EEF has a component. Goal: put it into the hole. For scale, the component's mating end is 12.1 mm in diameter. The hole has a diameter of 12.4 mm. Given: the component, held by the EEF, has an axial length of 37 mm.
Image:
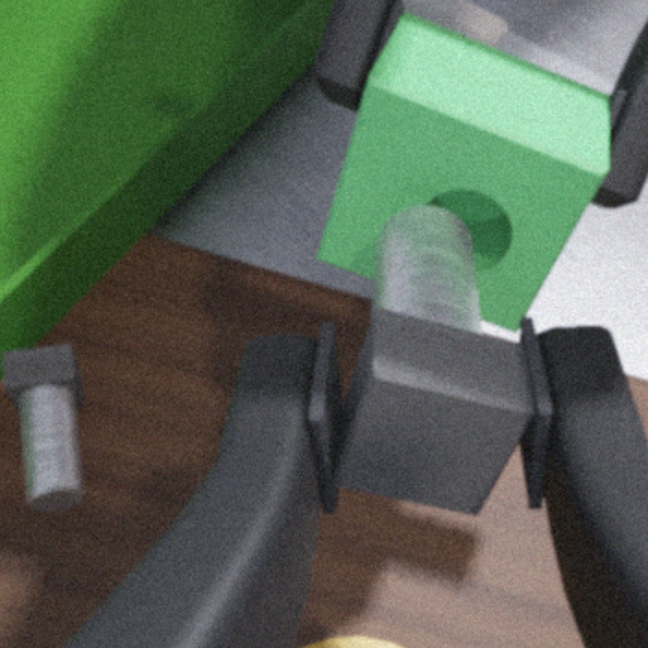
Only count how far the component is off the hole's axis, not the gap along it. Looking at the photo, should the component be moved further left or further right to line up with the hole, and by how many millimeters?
Further right, 4.5 mm
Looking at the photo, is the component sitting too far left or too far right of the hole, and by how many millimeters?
Too far left, 4.5 mm
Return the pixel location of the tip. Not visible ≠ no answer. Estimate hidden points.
(423, 246)
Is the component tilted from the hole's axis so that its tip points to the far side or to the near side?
Far side
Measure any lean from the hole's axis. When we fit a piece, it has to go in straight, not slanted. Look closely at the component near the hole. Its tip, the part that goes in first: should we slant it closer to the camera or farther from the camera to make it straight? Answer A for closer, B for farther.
A
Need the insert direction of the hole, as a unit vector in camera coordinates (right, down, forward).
[0.19, -0.67, 0.72]
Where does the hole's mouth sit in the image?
(464, 233)
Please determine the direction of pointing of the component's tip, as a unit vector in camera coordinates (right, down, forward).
[0.01, -0.66, 0.75]
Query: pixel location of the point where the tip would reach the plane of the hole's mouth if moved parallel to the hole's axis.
(428, 230)
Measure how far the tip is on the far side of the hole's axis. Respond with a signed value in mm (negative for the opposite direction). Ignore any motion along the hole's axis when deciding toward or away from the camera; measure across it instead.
1.1
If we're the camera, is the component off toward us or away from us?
away from us
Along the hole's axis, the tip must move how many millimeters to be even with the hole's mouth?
3.8 mm
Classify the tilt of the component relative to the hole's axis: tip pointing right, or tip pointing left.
Left
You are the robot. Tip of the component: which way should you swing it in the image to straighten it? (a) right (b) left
a
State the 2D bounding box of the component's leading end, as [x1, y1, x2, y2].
[382, 208, 465, 281]
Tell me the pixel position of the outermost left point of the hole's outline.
(417, 220)
